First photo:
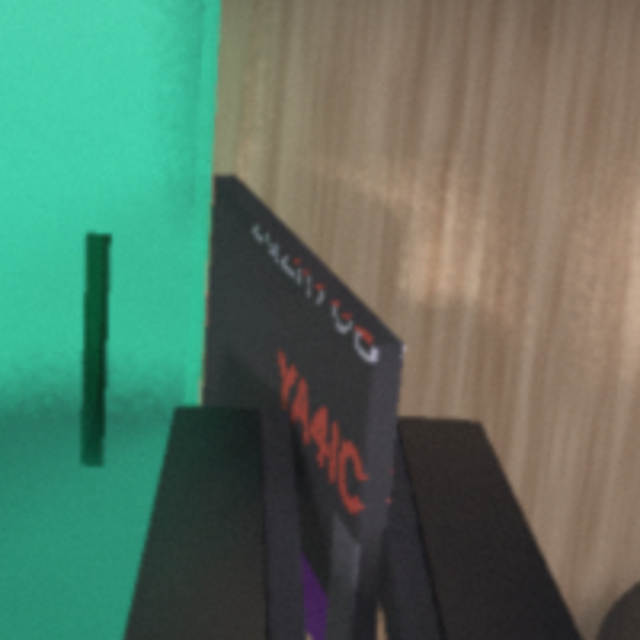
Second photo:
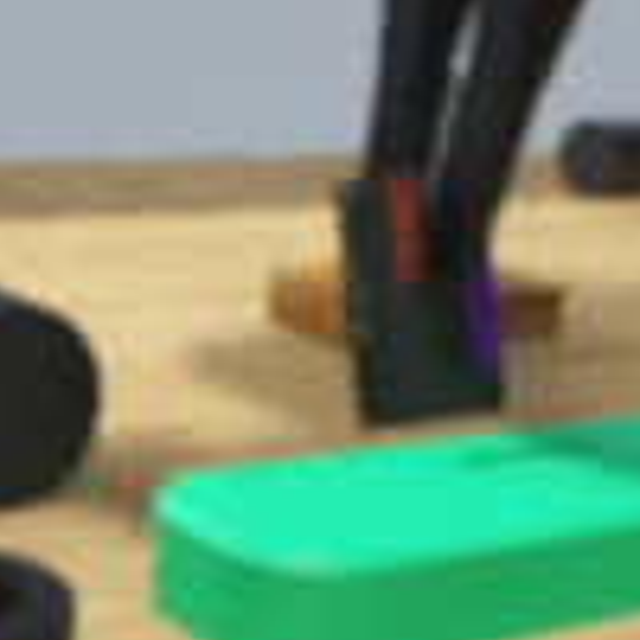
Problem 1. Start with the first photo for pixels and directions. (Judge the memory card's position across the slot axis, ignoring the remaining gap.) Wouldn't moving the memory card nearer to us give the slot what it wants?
No
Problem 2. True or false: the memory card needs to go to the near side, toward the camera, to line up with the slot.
False
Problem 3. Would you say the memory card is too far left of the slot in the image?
No
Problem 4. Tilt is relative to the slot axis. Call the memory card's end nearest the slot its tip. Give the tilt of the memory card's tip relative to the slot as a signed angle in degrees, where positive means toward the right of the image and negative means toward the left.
-18°
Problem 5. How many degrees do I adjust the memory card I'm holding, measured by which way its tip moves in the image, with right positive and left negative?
18°
